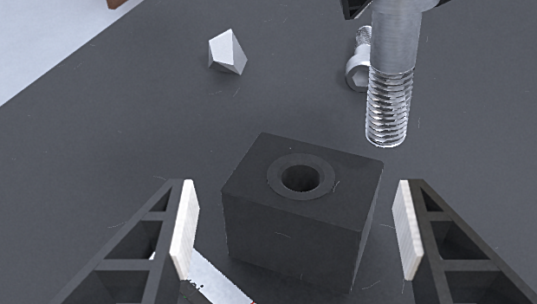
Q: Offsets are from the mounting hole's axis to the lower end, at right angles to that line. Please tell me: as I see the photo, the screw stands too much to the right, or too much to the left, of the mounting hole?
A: Too much to the right
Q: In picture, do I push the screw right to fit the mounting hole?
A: No
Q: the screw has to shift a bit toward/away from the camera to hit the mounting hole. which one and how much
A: toward, 9.1 mm
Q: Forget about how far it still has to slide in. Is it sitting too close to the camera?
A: No
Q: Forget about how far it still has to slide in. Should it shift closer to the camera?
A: Yes
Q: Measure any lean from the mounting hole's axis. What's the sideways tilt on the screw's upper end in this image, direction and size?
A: Left, 5°
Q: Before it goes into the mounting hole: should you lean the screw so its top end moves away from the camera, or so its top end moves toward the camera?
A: away
